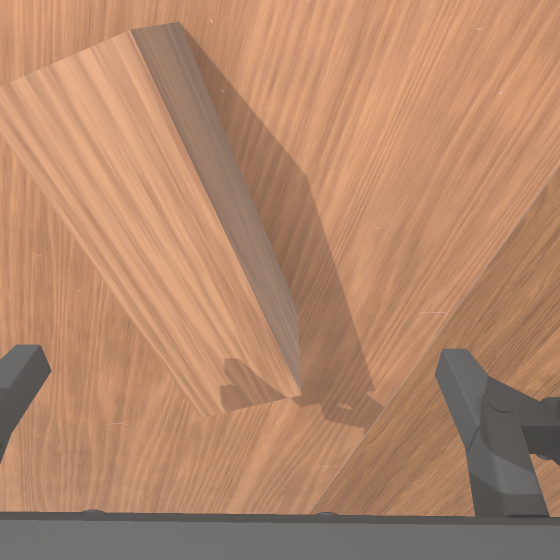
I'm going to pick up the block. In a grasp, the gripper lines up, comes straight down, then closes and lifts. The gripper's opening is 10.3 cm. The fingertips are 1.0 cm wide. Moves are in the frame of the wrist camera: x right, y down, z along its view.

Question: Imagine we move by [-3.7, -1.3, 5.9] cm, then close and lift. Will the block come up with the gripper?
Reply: Yes.
